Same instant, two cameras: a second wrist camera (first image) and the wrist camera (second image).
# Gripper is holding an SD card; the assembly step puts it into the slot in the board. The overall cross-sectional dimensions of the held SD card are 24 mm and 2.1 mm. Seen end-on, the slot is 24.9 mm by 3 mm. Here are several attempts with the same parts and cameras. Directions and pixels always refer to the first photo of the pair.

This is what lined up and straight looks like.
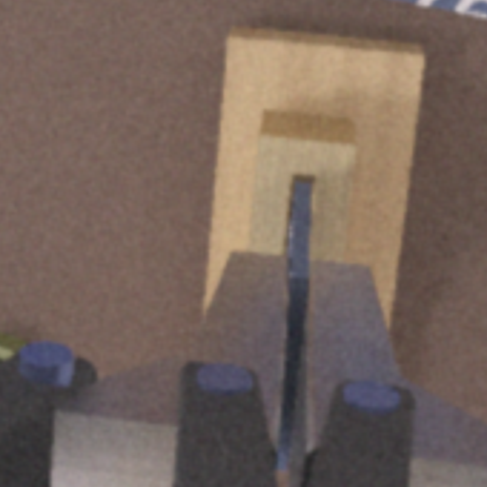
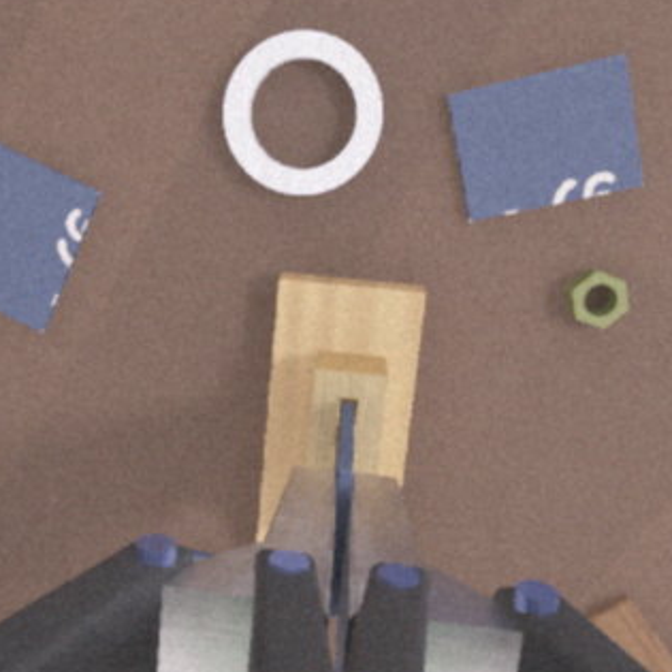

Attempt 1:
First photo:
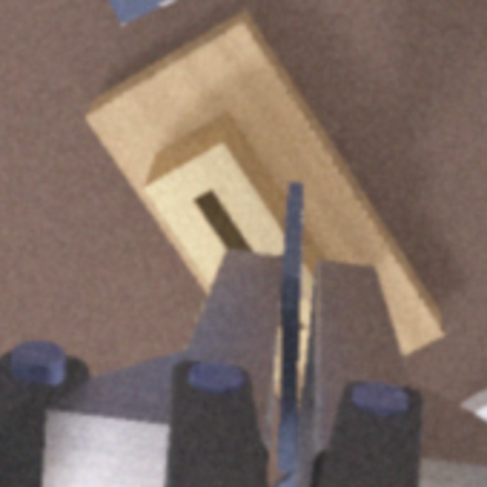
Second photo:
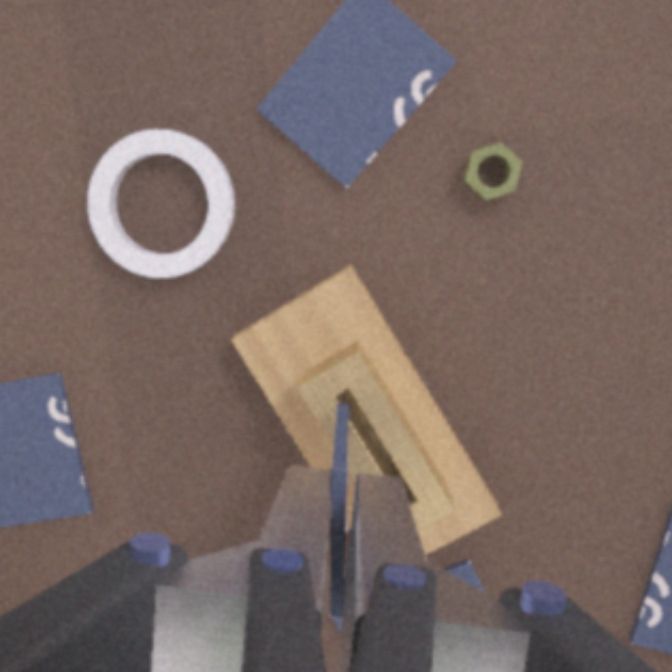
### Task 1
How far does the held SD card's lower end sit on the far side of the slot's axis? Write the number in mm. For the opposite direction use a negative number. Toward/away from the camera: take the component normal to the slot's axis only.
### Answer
-2.5
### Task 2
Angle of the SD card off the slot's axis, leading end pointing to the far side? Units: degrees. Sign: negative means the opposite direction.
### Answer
+4
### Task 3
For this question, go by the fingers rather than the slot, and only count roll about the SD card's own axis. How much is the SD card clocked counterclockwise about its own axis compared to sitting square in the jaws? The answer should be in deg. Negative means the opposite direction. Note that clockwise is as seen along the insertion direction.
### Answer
+5
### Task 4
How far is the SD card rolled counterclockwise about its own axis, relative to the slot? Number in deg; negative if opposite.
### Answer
-32

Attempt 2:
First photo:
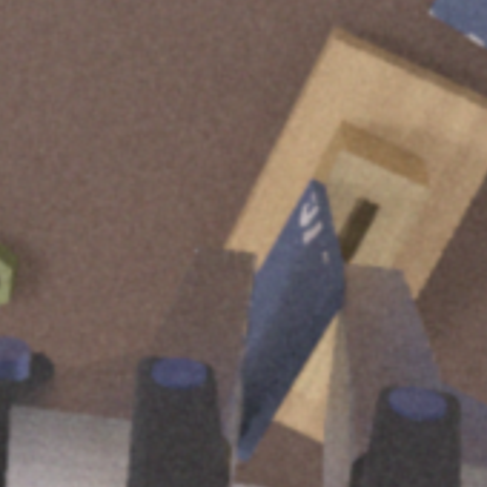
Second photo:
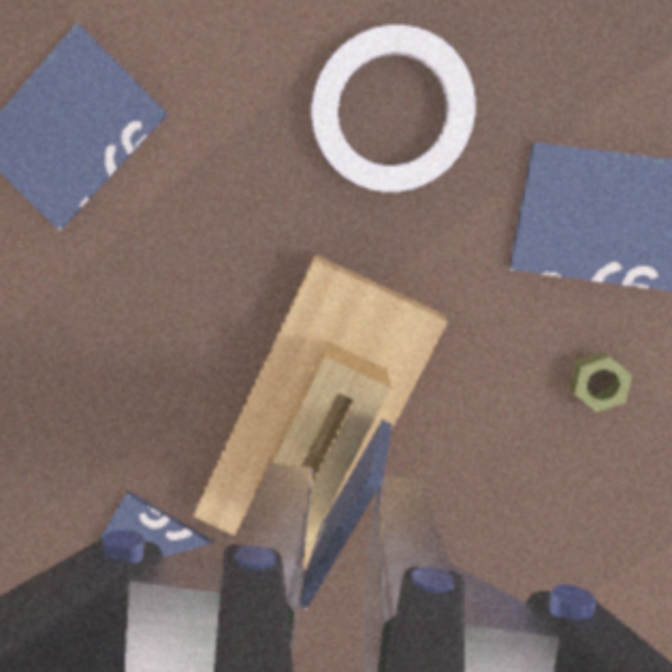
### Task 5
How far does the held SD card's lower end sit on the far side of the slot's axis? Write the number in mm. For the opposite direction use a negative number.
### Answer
-3.3
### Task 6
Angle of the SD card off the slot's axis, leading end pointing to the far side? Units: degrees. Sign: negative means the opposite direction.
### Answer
-2
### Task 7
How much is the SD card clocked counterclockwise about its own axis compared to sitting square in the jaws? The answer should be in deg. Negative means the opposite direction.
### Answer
-22
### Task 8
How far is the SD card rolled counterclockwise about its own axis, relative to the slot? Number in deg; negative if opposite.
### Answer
-3

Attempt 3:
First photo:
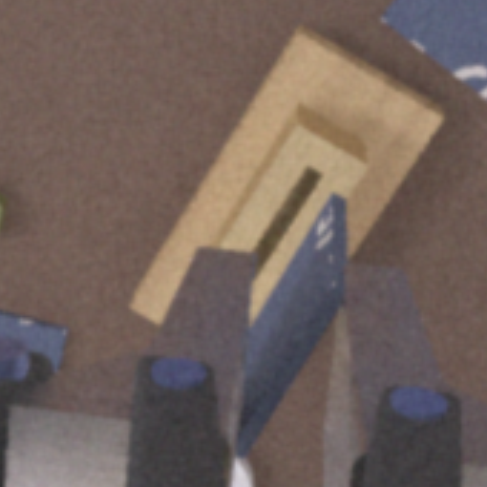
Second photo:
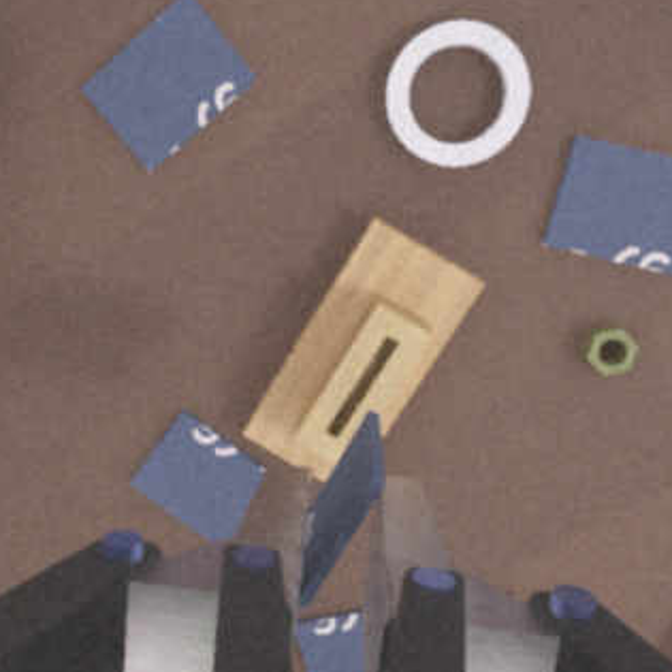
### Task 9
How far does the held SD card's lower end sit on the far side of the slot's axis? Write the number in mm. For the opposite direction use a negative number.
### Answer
-6.4
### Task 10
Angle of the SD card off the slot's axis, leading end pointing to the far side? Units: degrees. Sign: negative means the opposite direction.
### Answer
0
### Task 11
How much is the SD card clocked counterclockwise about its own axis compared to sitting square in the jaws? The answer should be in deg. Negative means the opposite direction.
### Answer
-24
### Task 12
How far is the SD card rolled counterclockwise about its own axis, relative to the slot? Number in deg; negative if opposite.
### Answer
+2

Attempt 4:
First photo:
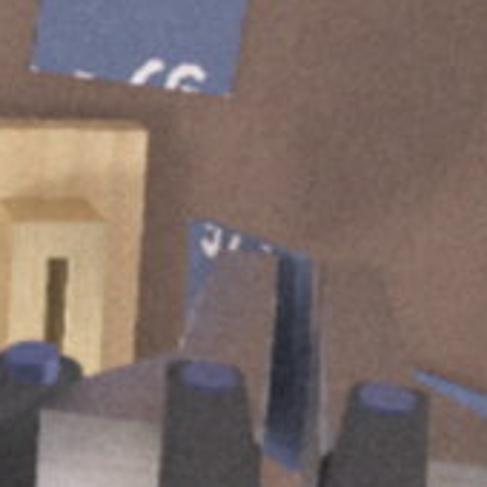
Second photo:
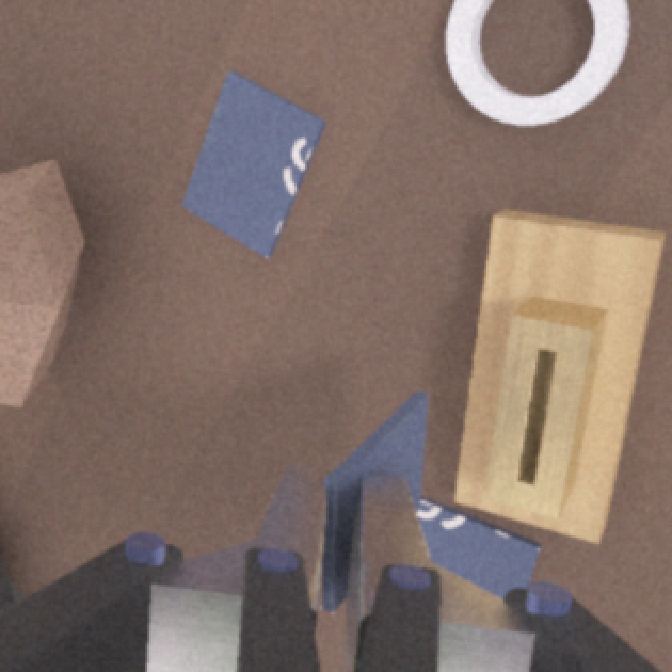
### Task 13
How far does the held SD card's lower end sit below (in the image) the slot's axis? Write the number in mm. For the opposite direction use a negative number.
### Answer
-6.6
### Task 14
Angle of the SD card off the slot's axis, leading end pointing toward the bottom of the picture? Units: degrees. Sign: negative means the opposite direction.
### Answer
+7
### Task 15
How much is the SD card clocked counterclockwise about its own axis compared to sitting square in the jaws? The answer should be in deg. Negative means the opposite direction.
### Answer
+5
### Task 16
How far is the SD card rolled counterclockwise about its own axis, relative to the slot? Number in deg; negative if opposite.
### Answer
0

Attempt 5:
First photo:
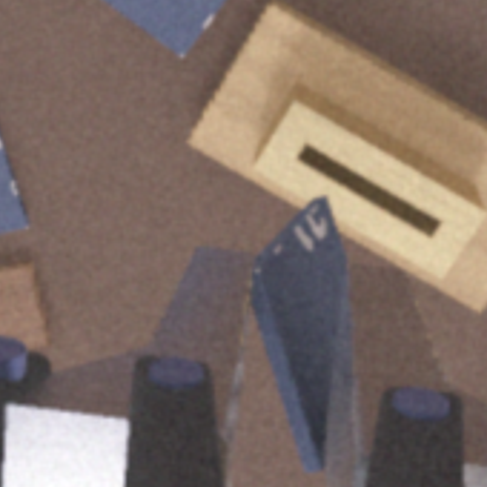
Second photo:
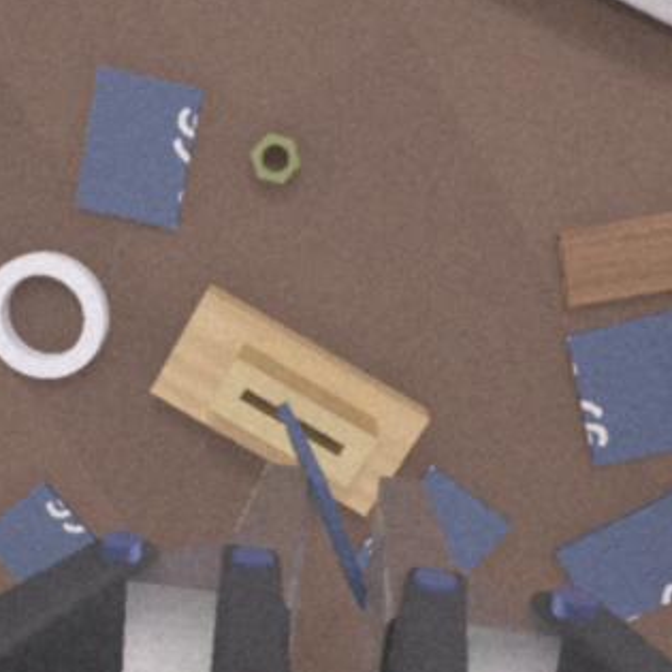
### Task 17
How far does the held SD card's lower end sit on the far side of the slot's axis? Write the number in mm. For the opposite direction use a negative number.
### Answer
+2.5
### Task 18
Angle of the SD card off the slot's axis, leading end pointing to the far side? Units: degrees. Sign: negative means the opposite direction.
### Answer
+4
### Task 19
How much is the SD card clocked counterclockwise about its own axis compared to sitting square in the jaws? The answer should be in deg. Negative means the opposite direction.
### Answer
+24
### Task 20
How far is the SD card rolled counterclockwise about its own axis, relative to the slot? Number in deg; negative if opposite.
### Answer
-41
